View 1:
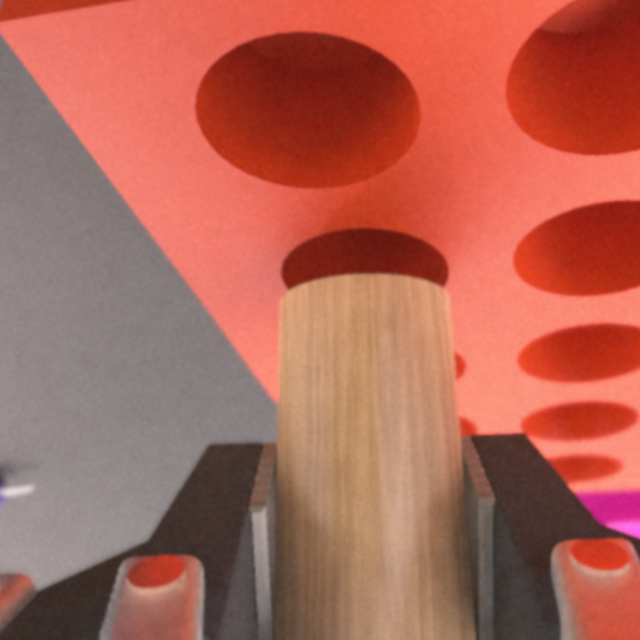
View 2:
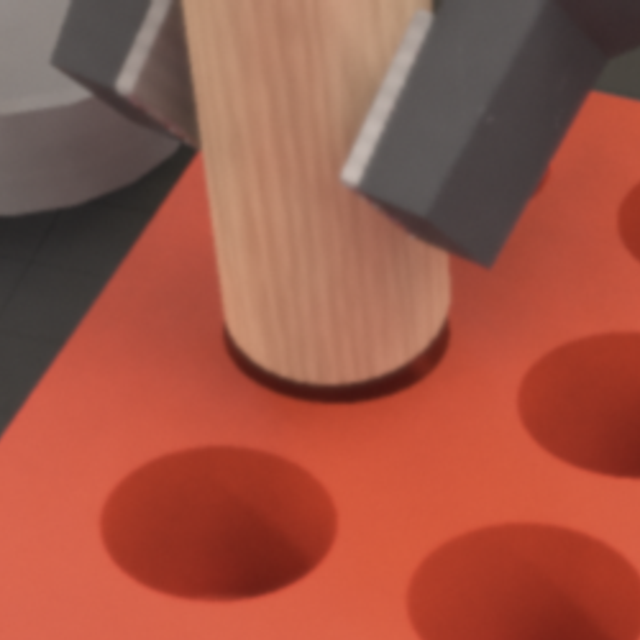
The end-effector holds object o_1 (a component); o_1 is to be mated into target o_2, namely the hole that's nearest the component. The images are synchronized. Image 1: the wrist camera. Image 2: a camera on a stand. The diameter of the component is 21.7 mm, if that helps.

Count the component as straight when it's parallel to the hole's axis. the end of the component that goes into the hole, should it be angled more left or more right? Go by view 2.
left

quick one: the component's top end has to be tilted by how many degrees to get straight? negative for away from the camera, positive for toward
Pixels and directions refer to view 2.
-10°

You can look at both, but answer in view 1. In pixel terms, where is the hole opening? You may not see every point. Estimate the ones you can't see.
(364, 276)

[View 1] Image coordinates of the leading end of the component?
(364, 303)

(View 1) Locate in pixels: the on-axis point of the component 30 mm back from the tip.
(372, 558)

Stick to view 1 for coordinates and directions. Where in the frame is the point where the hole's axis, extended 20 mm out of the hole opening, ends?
(365, 423)

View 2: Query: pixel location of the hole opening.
(336, 332)

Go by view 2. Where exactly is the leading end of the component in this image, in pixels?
(336, 297)

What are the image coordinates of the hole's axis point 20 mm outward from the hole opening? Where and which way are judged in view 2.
(337, 161)

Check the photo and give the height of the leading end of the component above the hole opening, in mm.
4 mm

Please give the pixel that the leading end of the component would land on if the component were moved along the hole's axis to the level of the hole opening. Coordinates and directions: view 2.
(336, 332)

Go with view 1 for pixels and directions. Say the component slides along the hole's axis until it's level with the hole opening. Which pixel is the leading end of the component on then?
(364, 276)

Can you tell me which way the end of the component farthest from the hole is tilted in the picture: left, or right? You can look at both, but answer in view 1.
Right

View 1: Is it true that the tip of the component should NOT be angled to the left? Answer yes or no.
yes
